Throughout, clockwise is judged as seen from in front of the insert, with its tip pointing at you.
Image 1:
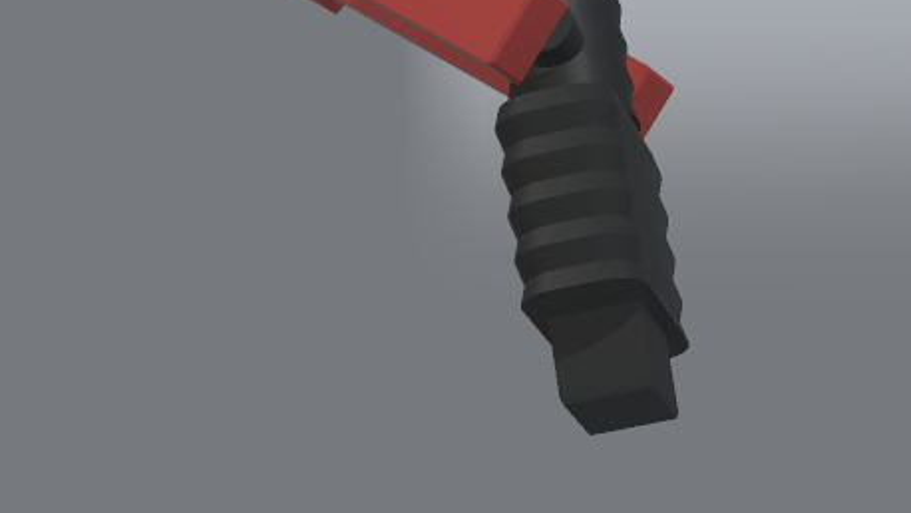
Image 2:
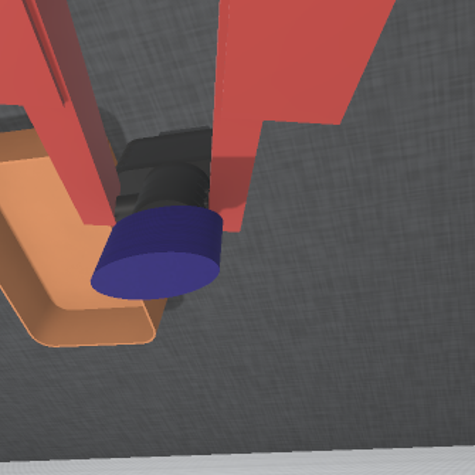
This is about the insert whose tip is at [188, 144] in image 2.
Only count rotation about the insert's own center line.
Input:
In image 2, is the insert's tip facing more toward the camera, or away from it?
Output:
away

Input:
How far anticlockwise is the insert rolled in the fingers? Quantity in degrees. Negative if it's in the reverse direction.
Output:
-12
